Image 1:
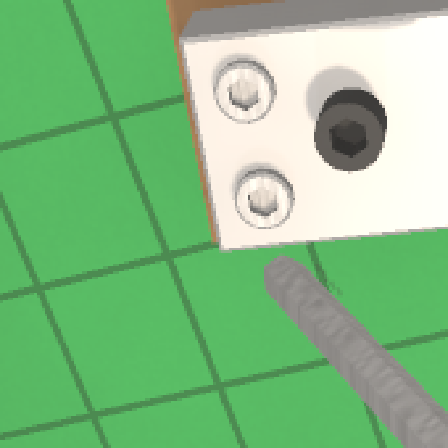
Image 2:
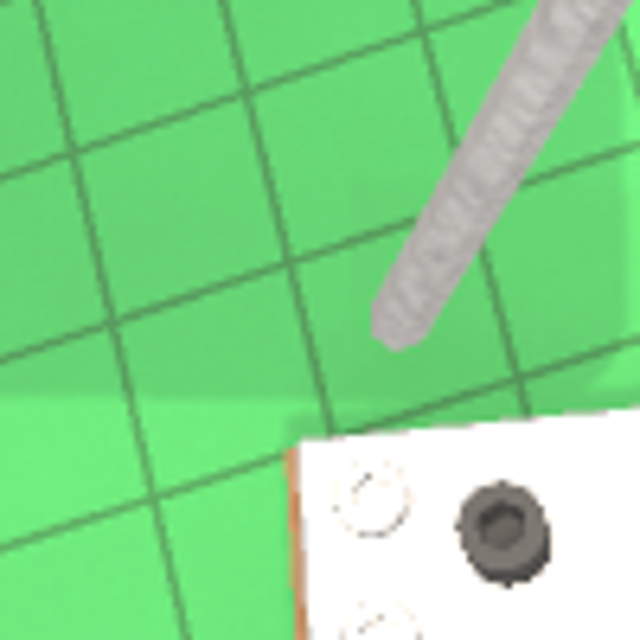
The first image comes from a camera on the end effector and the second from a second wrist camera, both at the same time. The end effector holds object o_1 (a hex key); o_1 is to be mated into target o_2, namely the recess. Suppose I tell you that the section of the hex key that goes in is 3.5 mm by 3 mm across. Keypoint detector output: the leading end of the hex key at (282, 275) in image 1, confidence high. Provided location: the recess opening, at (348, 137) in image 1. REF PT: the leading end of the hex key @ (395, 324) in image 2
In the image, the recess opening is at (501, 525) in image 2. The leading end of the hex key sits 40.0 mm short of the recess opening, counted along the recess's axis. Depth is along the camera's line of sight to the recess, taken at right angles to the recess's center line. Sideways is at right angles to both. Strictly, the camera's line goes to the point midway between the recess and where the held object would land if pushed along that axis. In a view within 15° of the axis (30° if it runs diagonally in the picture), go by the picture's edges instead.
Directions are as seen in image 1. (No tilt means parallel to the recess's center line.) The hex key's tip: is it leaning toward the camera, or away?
away
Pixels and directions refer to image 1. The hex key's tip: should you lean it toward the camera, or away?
toward
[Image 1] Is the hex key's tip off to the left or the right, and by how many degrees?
The left, 18°
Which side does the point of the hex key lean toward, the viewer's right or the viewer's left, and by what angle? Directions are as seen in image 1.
The viewer's left, 18°
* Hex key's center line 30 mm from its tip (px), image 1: (393, 394)
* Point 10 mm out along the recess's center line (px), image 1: (339, 171)
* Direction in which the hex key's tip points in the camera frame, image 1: [-0.35, -0.41, 0.84]
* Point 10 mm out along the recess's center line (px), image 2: (485, 488)
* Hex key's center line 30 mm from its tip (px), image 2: (536, 85)
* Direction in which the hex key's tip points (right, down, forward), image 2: [-0.29, 0.26, 0.92]
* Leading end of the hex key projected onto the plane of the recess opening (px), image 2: (477, 506)
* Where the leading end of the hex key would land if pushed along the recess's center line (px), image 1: (328, 123)
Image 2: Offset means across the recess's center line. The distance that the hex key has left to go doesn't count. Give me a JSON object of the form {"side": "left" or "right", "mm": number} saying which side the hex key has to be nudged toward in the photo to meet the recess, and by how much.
{"side": "right", "mm": 1.0}
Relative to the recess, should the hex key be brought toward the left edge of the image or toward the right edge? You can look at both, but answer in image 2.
It should be brought toward the right edge.
